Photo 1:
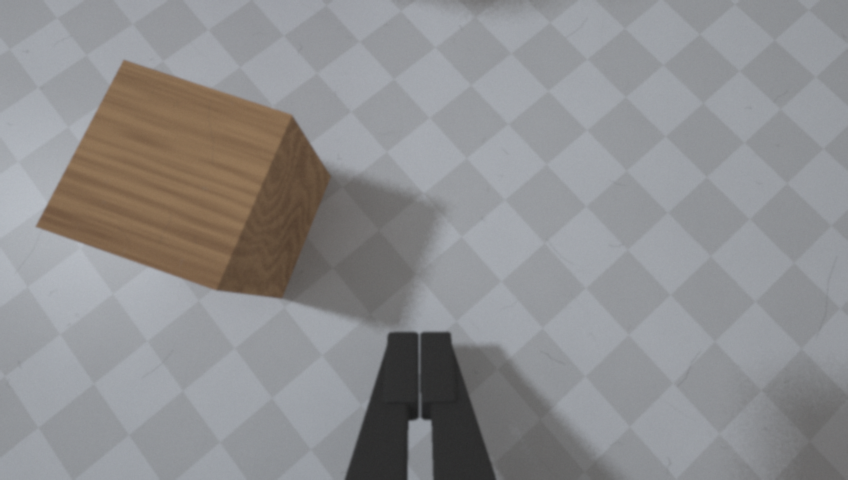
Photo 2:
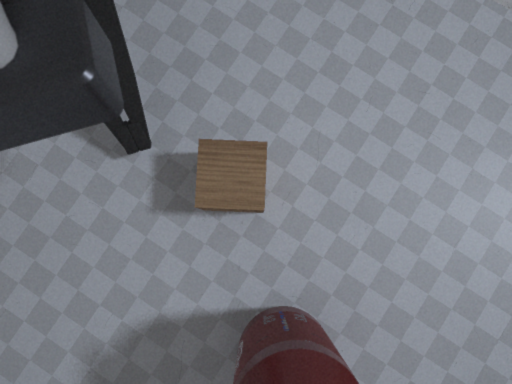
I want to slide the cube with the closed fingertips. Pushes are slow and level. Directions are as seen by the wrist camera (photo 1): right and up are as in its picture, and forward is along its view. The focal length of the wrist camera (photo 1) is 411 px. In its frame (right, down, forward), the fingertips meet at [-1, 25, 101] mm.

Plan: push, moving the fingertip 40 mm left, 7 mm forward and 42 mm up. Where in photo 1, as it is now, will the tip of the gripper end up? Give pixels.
[267, 174]

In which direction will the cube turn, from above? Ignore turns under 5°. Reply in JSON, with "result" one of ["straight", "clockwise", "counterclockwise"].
{"result": "counterclockwise"}
